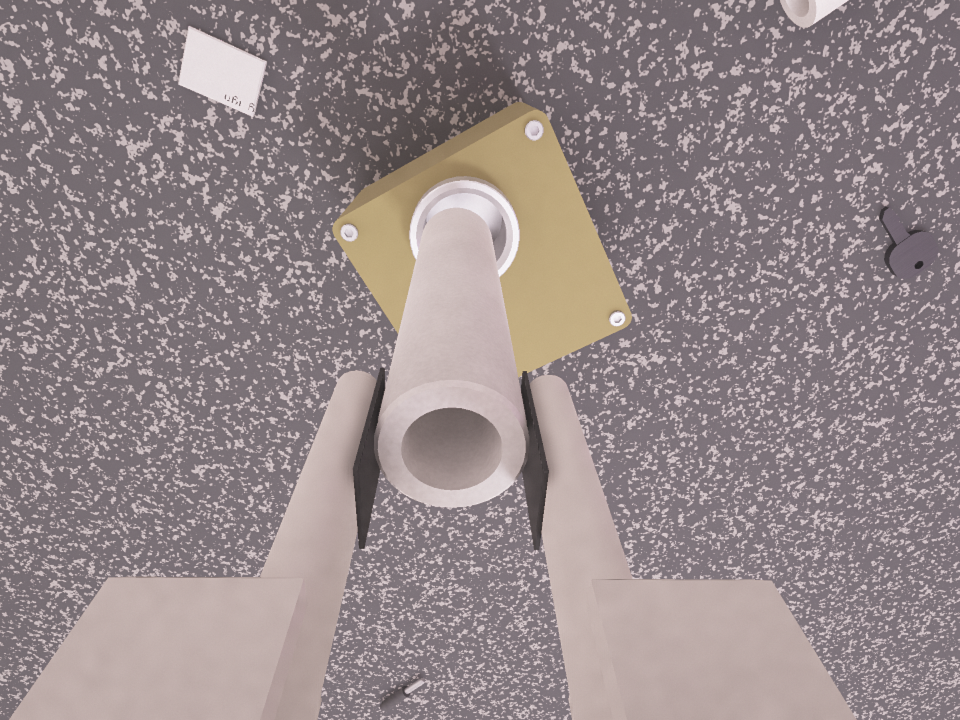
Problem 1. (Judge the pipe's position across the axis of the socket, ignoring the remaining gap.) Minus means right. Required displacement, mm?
-2.5 mm
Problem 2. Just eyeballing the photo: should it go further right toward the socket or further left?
It should go further right.
